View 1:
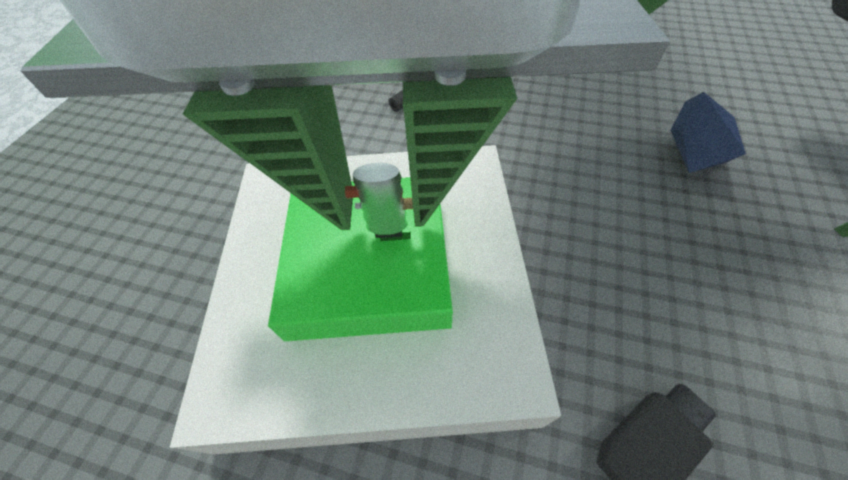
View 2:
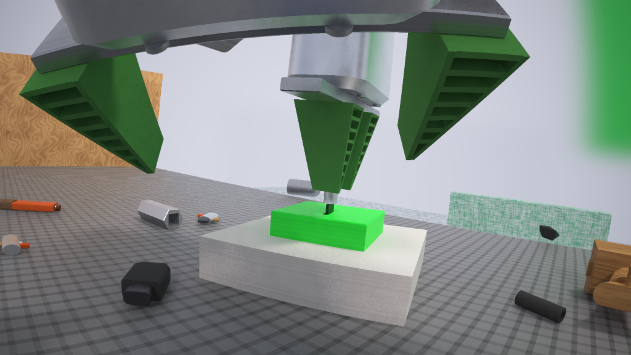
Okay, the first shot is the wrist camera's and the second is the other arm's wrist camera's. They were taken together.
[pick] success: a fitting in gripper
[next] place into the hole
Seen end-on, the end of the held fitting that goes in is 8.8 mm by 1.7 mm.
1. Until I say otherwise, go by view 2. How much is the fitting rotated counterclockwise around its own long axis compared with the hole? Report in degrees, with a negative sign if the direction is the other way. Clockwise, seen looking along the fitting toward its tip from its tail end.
-1
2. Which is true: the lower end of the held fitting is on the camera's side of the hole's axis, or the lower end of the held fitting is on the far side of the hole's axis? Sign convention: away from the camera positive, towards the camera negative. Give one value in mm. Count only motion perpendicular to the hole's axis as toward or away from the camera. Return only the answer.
1.7
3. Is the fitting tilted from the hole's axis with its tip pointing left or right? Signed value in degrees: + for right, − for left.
0
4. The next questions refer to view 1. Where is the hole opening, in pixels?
[395, 236]
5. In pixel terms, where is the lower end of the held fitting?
[389, 235]
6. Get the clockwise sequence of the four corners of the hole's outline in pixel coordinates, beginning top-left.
[379, 233], [410, 231], [411, 239], [379, 241]
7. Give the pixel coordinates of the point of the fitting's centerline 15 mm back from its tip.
[382, 205]
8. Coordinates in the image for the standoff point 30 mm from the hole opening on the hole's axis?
[383, 169]
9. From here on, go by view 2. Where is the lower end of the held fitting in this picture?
[329, 212]
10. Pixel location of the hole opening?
[327, 213]
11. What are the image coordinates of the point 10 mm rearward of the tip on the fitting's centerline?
[331, 195]
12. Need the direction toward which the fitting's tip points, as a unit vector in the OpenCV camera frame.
[-0.08, 0.99, 0.08]
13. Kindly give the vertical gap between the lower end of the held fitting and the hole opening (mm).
0.2
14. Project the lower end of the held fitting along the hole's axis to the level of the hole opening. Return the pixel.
[329, 213]
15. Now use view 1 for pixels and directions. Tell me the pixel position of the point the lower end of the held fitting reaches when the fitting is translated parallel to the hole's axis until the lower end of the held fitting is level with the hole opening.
[389, 235]
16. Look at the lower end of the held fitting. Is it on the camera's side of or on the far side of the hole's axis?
far side
